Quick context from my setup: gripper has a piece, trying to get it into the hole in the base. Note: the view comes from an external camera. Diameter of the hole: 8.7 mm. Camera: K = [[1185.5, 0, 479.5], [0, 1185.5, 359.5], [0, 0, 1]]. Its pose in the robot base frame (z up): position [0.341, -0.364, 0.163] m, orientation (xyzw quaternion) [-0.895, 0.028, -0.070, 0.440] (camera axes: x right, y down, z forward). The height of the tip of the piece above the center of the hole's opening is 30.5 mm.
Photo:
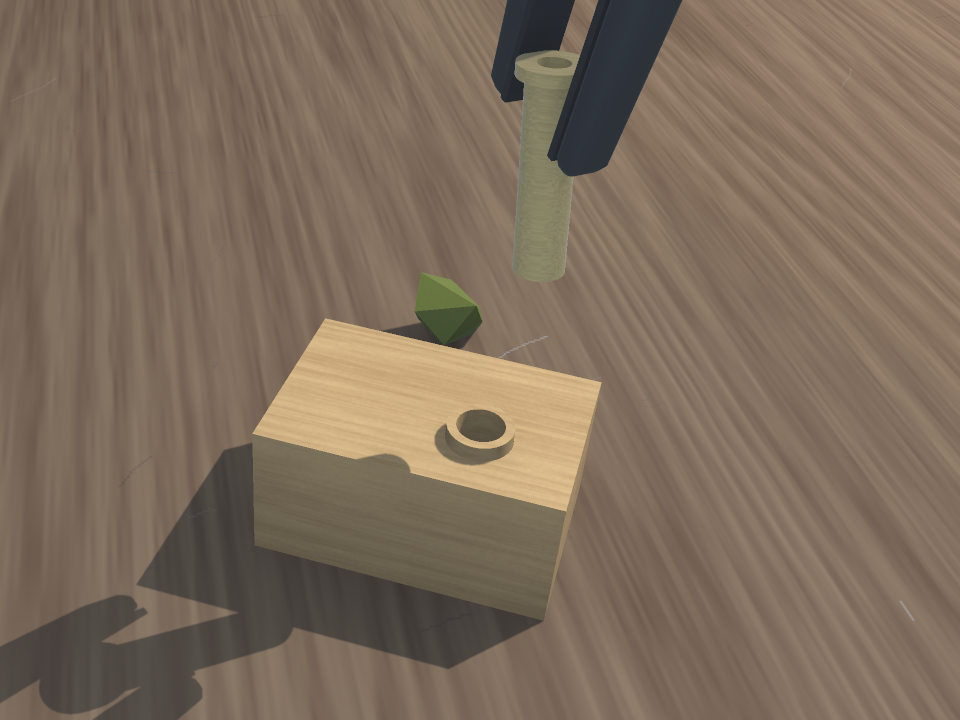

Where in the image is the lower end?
(538, 269)
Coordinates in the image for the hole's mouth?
(481, 425)
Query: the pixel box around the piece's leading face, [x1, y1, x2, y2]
[512, 257, 564, 282]
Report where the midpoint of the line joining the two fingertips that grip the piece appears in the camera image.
(545, 126)
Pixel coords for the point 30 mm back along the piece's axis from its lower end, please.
(552, 88)
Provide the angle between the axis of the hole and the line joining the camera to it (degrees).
49.8 degrees
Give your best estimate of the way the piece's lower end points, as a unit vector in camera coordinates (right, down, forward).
[-0.04, 0.85, 0.53]
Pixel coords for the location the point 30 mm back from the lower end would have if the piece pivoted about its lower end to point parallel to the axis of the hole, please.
(565, 96)
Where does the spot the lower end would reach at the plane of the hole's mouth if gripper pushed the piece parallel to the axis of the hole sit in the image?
(516, 414)
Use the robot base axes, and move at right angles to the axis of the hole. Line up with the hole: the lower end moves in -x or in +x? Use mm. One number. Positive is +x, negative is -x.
-6.6
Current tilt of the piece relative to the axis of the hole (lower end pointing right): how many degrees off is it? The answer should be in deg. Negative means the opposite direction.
3.9
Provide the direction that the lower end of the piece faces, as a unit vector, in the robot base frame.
[0.05, -0.10, -0.99]
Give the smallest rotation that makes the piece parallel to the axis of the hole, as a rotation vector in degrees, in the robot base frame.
[6, 3, 0]
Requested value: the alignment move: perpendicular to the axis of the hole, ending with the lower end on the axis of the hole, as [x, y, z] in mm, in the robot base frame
[-6.6, -3.0, 0.0]
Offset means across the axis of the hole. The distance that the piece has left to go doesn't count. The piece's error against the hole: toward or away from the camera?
Away
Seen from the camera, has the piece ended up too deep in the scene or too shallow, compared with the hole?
Too deep
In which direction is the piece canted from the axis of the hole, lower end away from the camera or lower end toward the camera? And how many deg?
toward, 4.8 degrees
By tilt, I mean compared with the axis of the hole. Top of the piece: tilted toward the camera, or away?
Away
